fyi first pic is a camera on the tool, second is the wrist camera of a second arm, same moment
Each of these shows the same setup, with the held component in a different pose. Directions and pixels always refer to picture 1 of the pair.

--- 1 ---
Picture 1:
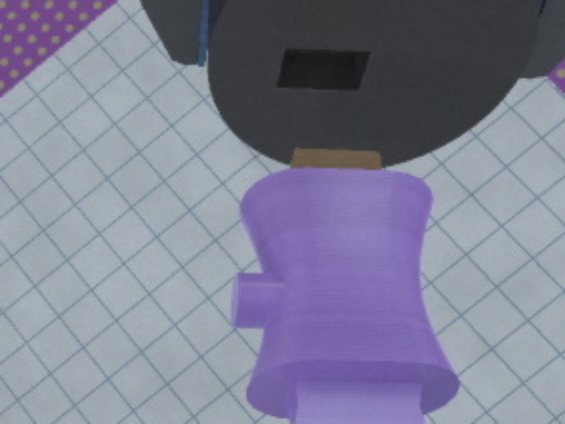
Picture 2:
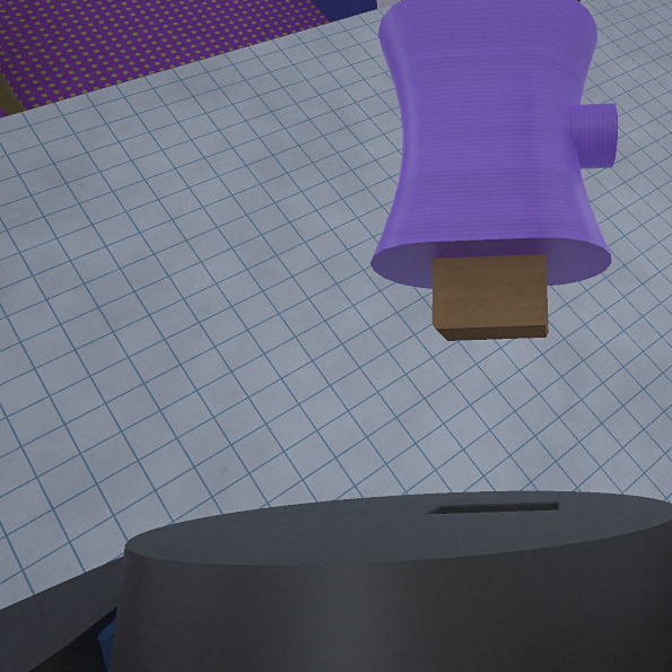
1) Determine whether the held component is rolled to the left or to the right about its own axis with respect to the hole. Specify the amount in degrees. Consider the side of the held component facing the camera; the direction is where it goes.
0 degrees
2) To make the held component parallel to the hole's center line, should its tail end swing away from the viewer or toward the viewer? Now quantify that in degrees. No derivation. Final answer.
0 degrees
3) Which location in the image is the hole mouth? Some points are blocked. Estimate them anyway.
(323, 71)

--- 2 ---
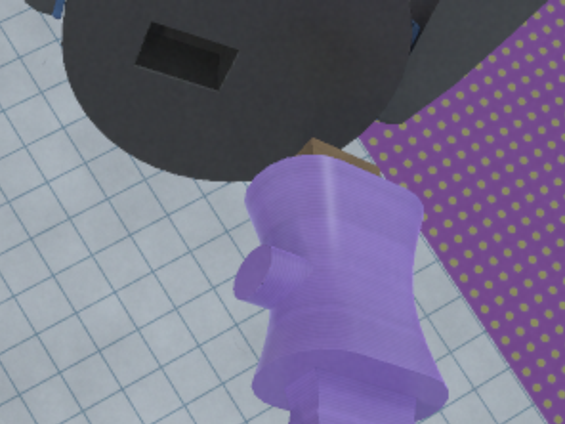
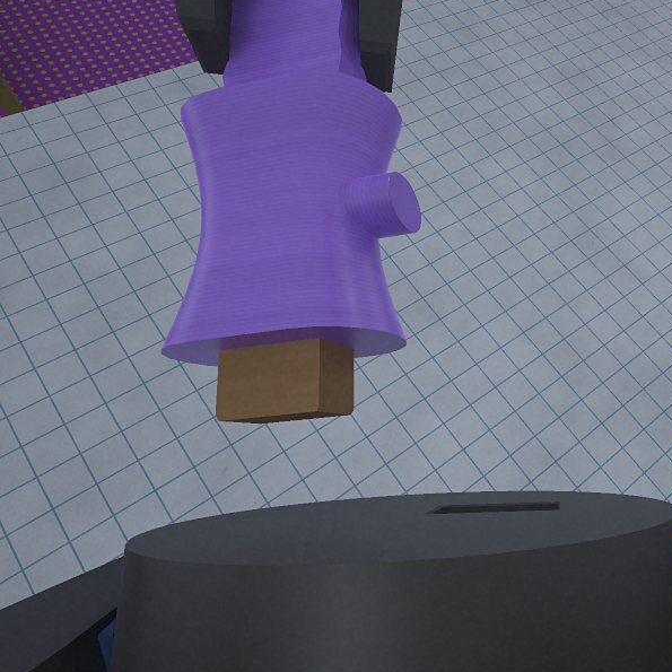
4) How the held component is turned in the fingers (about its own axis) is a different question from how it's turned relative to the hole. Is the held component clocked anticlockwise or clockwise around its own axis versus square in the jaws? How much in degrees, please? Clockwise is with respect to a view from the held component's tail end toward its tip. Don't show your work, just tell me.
clockwise, 26 degrees
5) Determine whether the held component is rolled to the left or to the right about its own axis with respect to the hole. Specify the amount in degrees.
right, 10 degrees
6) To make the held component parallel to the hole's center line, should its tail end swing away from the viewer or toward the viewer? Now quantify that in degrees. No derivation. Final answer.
toward, 2 degrees
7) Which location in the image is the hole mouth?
(186, 58)

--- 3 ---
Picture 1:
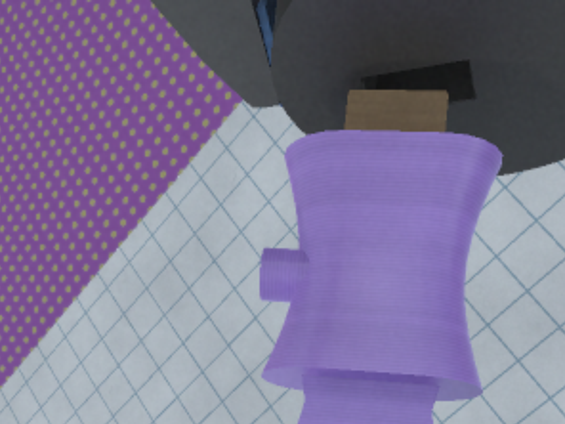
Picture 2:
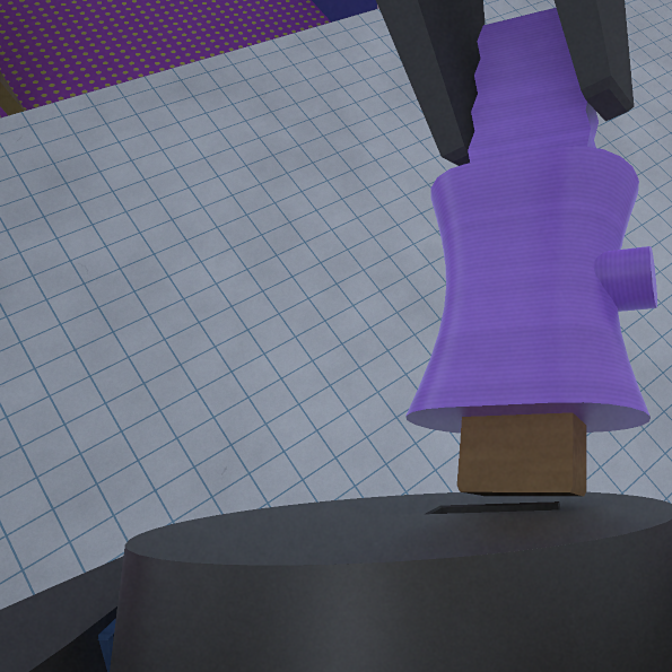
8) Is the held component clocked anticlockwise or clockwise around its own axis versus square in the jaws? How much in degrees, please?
anticlockwise, 13 degrees
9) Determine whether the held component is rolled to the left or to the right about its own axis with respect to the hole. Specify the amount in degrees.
right, 15 degrees
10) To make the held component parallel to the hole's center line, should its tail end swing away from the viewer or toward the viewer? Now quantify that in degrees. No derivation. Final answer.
toward, 9 degrees
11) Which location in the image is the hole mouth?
(418, 89)

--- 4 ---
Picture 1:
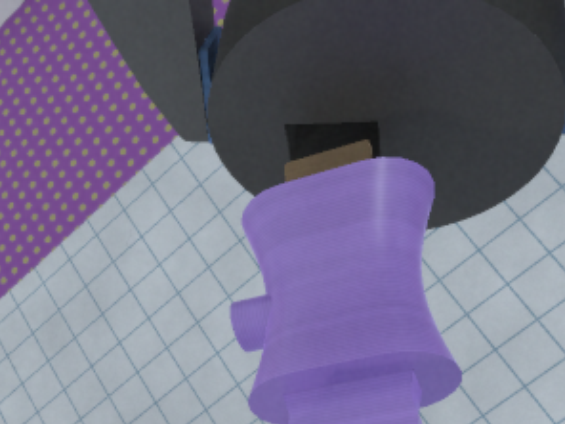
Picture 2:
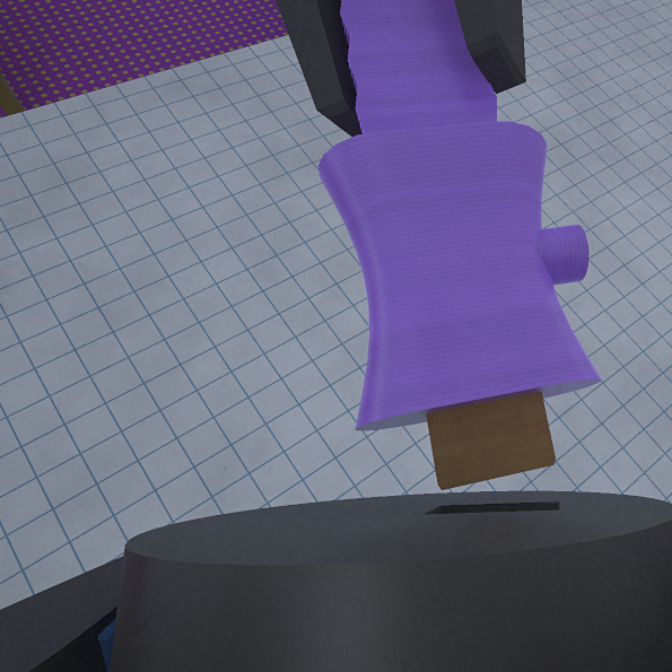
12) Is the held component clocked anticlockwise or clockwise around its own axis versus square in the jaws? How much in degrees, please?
anticlockwise, 27 degrees
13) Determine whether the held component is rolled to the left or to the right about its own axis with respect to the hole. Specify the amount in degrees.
left, 11 degrees
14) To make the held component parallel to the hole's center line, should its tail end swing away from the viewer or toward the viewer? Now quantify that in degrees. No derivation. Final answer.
away, 3 degrees
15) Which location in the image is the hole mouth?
(332, 142)

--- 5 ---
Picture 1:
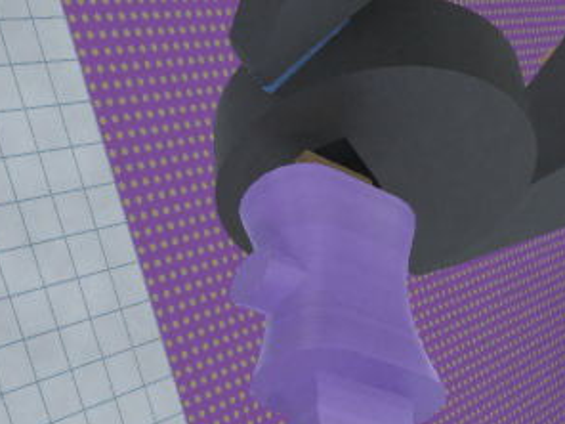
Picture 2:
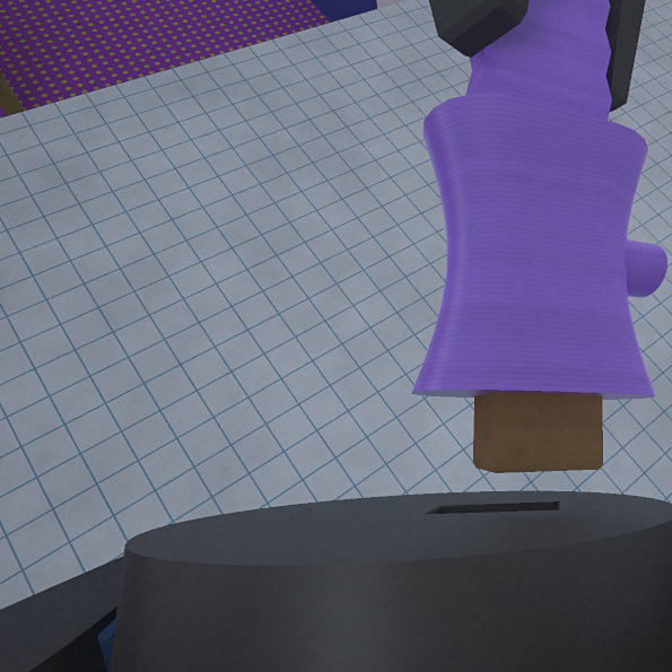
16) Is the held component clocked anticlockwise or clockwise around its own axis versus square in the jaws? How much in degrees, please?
clockwise, 27 degrees
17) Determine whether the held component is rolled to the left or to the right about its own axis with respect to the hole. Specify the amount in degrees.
left, 25 degrees
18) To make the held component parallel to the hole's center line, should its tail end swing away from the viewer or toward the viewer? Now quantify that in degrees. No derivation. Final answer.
away, 3 degrees
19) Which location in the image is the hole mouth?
(340, 173)

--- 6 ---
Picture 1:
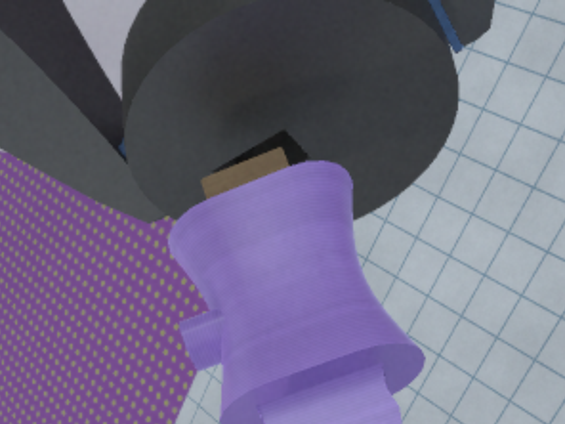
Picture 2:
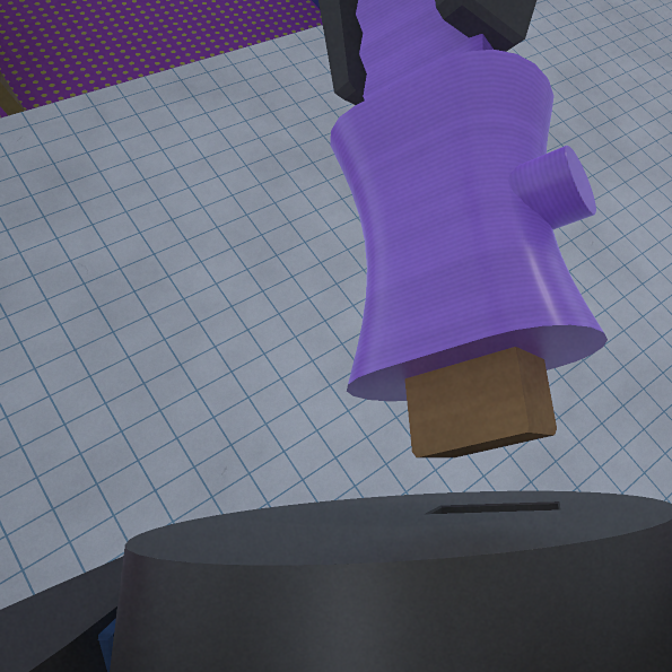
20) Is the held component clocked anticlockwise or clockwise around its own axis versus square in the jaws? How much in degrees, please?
anticlockwise, 20 degrees
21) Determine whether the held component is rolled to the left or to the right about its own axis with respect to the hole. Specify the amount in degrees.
right, 21 degrees
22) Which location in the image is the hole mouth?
(260, 164)
